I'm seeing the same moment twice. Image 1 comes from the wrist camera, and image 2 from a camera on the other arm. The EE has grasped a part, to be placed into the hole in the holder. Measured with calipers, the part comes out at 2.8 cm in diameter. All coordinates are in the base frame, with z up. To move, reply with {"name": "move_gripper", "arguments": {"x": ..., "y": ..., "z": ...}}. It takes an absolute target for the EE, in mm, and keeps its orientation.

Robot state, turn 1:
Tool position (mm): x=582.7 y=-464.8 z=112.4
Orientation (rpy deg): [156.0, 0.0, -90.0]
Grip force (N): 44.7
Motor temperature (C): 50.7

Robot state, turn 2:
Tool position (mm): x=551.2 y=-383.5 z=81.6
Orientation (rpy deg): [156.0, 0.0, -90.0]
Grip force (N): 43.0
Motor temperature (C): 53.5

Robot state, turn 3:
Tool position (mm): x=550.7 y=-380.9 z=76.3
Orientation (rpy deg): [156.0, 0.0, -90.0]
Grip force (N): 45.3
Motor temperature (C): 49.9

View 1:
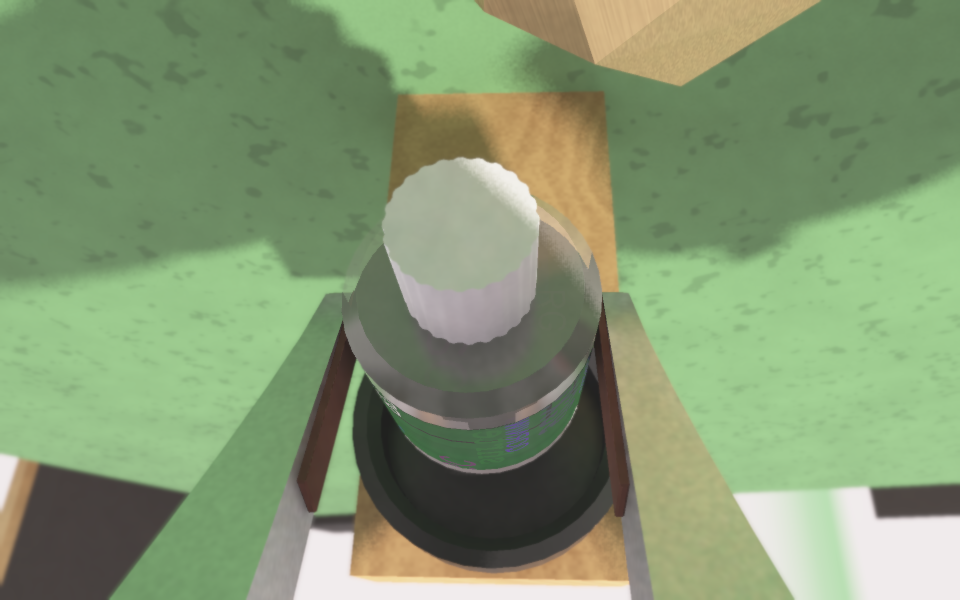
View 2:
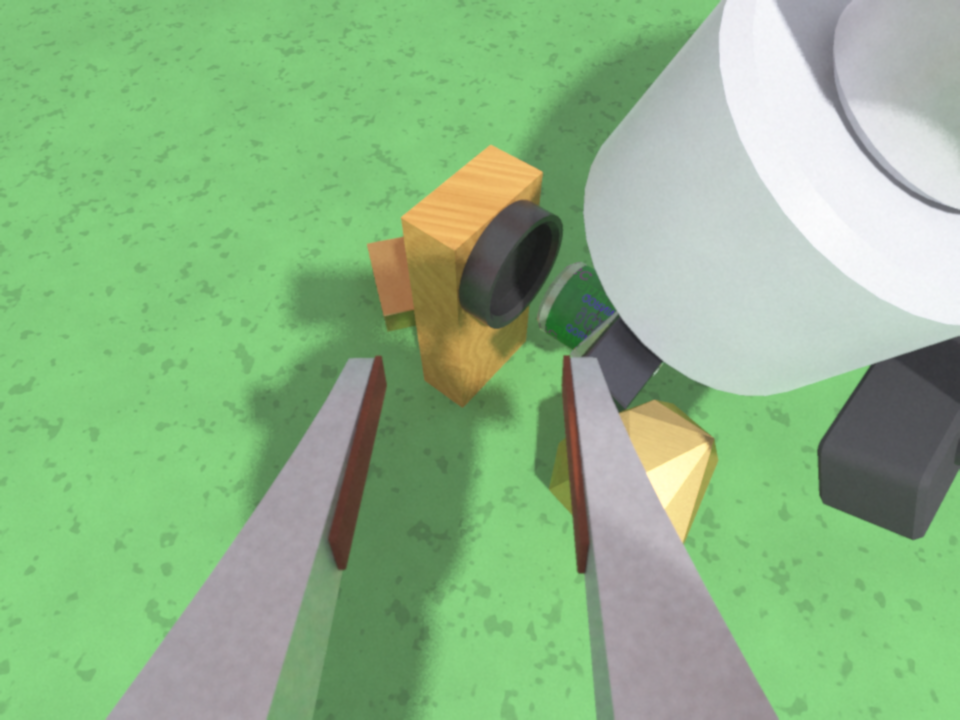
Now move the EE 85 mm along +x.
{"name": "move_gripper", "arguments": {"x": 635.7, "y": -380.9, "z": 76.3}}
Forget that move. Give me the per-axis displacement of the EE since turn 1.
x=-32.0 y=83.9 z=-36.1
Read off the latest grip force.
45.3 N
